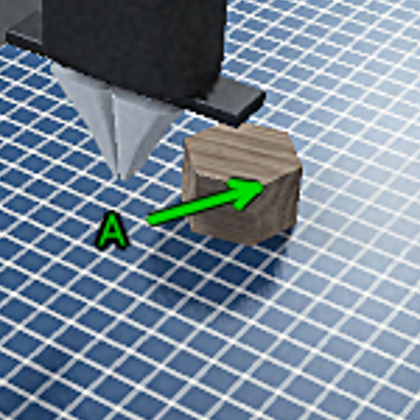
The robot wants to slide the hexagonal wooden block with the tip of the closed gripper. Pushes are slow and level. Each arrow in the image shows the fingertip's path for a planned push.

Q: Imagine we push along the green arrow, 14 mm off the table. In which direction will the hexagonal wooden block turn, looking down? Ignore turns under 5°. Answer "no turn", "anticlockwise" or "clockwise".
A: anticlockwise

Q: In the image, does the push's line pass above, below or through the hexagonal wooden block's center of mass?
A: Below it

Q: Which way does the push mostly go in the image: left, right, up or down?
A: right

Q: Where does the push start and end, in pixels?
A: From (151, 219) to (256, 187)
